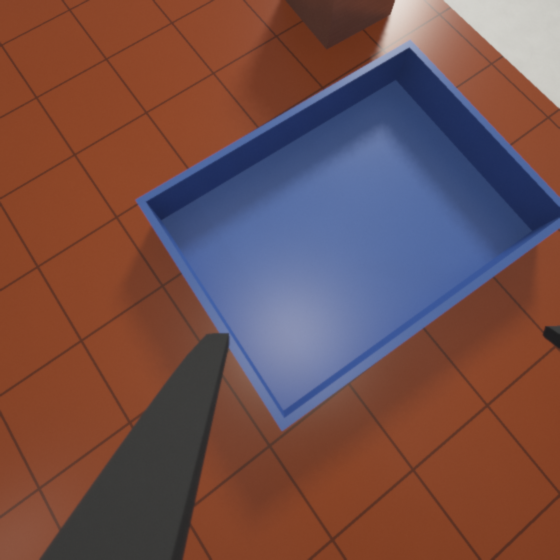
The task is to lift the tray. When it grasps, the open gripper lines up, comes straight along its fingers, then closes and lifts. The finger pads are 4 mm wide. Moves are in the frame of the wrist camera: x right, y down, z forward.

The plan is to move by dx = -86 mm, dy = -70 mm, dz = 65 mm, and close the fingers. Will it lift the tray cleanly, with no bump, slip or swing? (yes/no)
no
